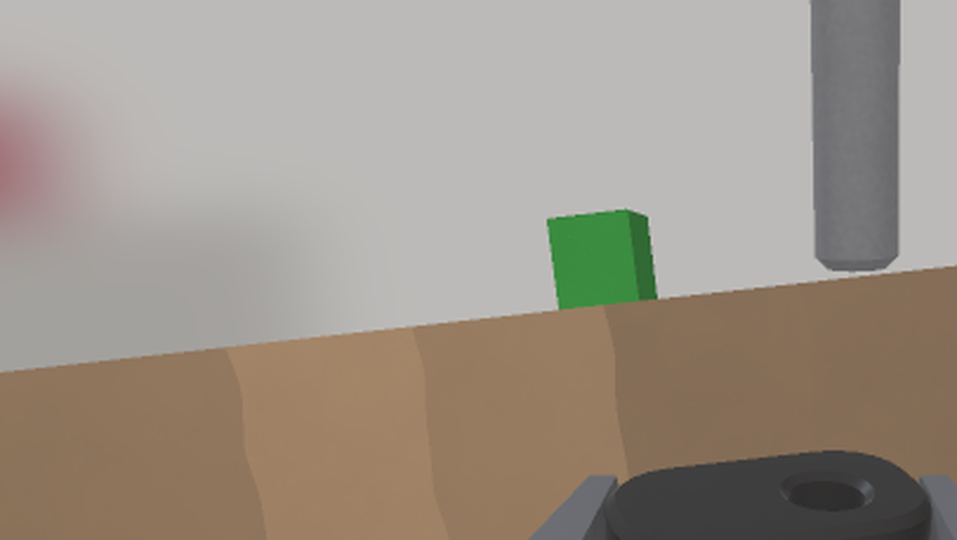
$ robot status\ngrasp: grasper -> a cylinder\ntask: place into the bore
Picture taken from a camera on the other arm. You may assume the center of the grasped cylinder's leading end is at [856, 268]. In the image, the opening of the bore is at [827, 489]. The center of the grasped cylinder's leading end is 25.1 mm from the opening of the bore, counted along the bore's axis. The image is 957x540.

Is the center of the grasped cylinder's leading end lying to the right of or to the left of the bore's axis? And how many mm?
1.8 mm right

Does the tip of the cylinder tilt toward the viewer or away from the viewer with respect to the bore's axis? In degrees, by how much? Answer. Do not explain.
5° toward

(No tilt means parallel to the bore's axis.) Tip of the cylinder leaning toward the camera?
Yes

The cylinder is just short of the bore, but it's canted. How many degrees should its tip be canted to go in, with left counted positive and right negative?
+4°

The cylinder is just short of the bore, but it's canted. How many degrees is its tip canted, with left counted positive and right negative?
-4°

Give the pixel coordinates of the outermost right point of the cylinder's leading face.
[886, 267]

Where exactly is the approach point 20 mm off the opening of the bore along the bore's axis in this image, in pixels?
[836, 316]

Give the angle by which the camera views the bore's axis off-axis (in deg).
65

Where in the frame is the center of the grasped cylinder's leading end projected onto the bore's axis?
[839, 268]

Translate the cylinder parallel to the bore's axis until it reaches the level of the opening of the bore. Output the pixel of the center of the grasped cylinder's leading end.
[842, 489]
